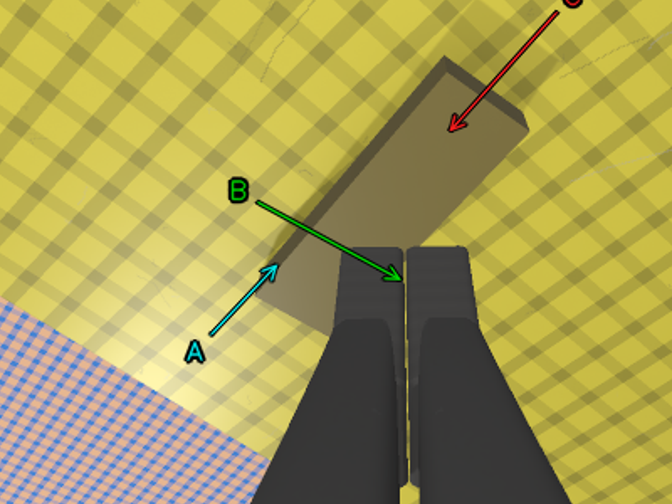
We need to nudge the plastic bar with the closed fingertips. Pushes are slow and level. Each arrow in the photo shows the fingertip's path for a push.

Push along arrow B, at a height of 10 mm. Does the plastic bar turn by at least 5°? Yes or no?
Yes
